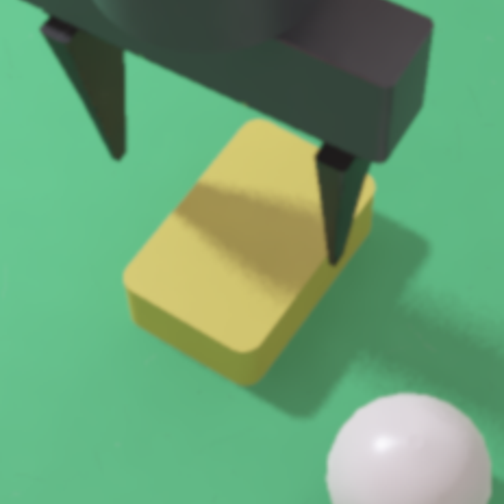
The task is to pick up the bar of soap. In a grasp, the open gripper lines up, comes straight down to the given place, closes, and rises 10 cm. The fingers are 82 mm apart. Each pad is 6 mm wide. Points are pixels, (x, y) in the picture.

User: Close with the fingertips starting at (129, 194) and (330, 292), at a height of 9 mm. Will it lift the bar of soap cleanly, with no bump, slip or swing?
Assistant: Yes.
